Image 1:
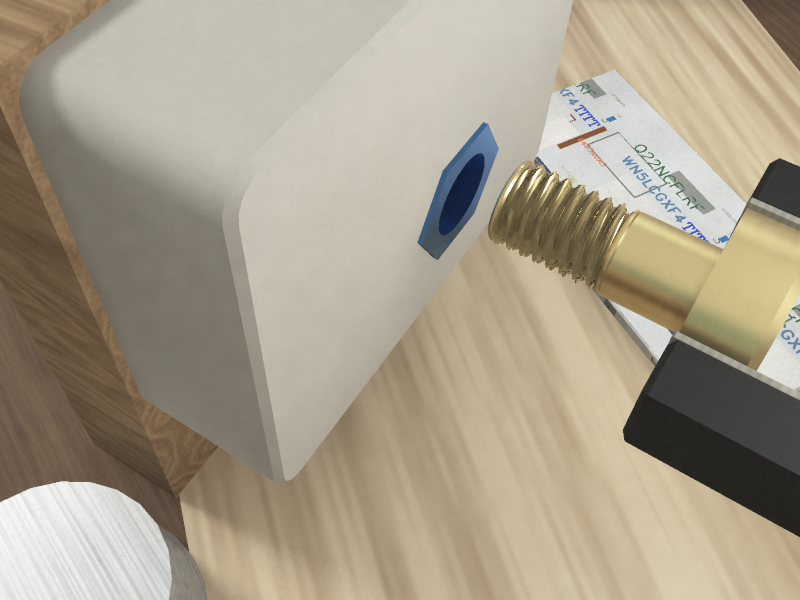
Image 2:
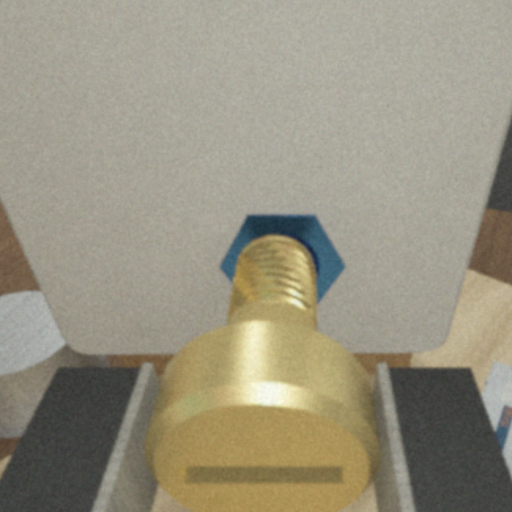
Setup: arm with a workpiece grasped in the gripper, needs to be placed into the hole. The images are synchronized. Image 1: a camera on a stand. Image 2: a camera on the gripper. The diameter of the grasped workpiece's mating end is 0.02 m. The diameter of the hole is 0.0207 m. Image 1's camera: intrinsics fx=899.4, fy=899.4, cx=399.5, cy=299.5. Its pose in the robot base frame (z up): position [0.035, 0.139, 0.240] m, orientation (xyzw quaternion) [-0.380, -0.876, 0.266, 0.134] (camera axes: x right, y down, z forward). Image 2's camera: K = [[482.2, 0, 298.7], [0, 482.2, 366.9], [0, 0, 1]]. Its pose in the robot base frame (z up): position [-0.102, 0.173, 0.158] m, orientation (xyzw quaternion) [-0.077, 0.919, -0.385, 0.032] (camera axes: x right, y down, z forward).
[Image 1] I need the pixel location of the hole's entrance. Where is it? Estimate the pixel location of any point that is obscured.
x=462, y=194
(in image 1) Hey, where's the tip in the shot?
x=508, y=199
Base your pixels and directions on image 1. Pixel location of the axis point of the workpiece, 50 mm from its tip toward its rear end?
x=725, y=304
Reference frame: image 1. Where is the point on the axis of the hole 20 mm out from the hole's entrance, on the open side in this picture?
x=539, y=232
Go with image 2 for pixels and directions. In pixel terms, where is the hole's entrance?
x=282, y=267
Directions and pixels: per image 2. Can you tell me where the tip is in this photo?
x=275, y=269
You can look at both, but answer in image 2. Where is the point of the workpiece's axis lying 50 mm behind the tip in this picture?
x=265, y=424
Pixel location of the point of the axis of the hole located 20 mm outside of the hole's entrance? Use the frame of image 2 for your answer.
x=281, y=312
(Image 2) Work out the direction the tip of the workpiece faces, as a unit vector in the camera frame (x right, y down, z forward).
[0.00, -0.69, 0.72]
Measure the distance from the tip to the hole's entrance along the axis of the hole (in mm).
11.9 mm
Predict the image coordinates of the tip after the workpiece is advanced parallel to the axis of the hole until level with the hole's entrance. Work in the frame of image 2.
x=277, y=244
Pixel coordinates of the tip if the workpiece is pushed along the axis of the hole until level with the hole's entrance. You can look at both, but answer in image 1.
x=462, y=177
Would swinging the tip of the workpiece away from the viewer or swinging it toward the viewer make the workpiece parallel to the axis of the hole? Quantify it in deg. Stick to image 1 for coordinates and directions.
toward, 1 deg
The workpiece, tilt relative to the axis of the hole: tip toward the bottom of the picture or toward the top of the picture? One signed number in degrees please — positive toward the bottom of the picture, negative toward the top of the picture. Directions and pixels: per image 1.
0
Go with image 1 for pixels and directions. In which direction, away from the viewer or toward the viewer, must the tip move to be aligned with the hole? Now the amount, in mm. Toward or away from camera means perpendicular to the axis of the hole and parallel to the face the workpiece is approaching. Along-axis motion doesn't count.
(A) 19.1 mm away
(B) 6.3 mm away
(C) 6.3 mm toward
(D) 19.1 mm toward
B
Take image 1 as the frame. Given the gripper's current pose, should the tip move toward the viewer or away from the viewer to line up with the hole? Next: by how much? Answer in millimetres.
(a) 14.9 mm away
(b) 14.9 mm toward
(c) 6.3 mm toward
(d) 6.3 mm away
d
